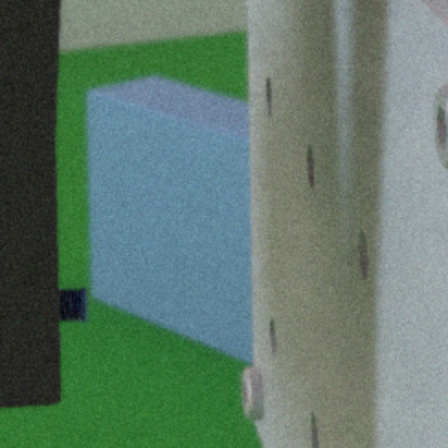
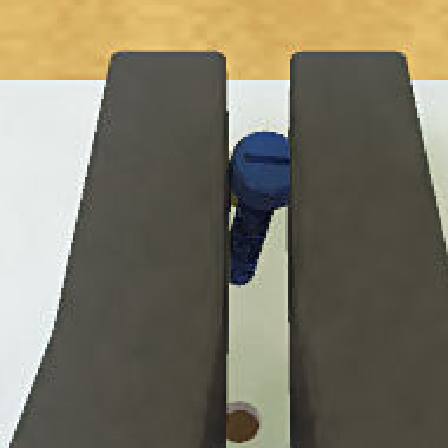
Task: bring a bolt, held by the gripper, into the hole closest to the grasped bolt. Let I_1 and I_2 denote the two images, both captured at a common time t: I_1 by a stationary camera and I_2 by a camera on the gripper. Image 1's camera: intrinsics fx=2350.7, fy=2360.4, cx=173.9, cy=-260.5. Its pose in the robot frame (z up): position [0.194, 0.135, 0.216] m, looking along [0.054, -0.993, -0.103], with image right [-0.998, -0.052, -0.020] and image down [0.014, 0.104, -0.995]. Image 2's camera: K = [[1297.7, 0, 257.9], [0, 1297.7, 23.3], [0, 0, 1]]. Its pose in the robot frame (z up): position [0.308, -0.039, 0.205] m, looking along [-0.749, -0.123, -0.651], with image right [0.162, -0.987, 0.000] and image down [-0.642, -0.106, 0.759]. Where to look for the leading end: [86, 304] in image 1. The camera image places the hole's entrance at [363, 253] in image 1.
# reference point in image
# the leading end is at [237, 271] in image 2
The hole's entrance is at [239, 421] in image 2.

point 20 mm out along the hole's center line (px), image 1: [124, 266]
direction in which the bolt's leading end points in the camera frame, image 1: [1.00, -0.03, -0.06]
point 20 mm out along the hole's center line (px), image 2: [236, 322]
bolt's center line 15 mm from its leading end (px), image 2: [266, 169]
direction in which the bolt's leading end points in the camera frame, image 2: [-0.16, 0.65, 0.74]
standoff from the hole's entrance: 23.2 mm
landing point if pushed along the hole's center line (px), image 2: [240, 392]
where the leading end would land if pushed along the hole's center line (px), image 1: [363, 288]
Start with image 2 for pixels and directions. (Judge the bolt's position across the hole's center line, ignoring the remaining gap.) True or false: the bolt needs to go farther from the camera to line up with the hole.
False
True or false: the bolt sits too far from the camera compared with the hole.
True
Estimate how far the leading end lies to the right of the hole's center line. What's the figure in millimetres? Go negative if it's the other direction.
0.2
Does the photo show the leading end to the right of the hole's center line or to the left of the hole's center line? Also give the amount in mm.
right, 0.2 mm
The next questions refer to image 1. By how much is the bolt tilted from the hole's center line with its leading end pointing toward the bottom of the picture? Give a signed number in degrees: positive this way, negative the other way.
2
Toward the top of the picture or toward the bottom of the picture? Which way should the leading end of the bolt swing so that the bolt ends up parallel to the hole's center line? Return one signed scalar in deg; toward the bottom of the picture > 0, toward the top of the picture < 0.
-2
